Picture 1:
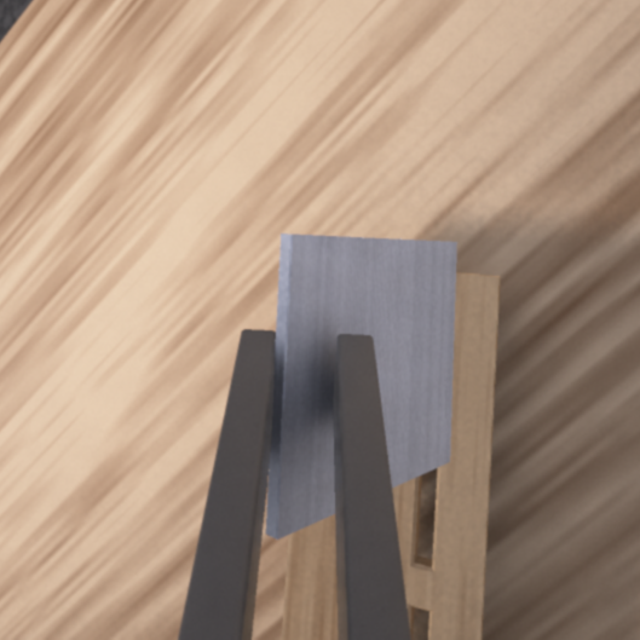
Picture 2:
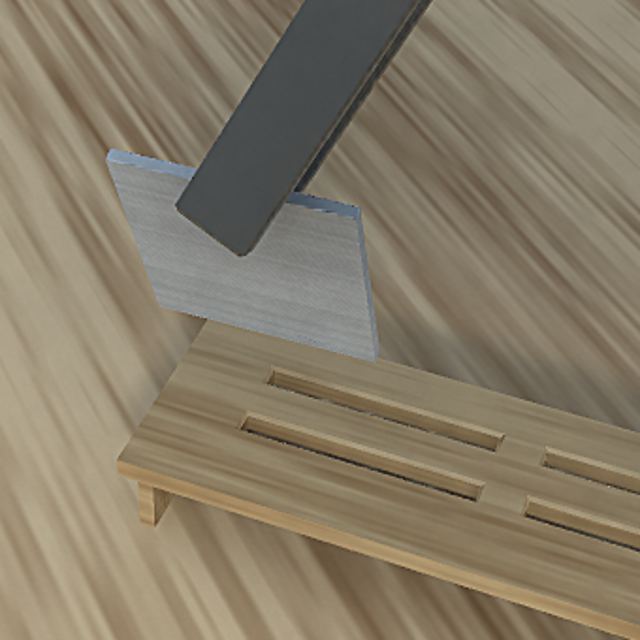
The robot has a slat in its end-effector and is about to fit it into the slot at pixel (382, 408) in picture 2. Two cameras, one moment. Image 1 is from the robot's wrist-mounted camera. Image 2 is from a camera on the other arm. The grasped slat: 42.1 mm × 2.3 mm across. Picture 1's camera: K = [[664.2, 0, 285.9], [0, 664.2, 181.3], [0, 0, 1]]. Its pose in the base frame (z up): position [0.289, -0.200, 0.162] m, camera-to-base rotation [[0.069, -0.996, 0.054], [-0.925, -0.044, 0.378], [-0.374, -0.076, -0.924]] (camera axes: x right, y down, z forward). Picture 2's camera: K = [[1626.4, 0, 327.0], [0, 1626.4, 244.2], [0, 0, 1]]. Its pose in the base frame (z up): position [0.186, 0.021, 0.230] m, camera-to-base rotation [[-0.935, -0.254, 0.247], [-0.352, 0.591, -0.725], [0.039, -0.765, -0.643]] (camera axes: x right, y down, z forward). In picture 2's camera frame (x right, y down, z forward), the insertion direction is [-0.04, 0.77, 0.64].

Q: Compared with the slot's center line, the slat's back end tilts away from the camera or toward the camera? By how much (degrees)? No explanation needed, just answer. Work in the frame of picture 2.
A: Toward, 19°

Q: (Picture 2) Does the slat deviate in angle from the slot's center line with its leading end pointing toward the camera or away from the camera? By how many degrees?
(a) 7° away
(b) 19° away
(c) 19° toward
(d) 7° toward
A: b
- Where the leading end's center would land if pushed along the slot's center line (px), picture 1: [454, 343]

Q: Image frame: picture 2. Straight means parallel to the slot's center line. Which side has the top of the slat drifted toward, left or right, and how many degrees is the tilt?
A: Left, 7°

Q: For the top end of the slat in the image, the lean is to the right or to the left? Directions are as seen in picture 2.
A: left
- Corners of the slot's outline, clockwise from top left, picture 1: [425, 350], [443, 353], [431, 568], [413, 564]
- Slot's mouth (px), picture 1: [428, 458]

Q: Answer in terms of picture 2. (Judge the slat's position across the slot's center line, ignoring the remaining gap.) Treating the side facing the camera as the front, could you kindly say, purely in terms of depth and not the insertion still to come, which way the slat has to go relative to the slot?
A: Toward the front

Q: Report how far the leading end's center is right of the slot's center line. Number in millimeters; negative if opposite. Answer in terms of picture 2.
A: -21.4
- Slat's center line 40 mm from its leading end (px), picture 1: [319, 375]

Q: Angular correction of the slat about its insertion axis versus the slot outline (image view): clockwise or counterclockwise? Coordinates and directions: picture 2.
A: clockwise

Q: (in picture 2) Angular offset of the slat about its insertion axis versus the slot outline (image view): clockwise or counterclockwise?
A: counterclockwise
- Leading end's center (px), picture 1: [448, 349]
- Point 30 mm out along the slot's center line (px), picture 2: [392, 283]
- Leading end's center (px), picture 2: [268, 329]
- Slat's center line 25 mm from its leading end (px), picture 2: [250, 259]
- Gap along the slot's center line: 7.4 mm
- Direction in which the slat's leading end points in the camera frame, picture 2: [0.09, 0.51, 0.85]
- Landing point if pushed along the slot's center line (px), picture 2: [267, 358]
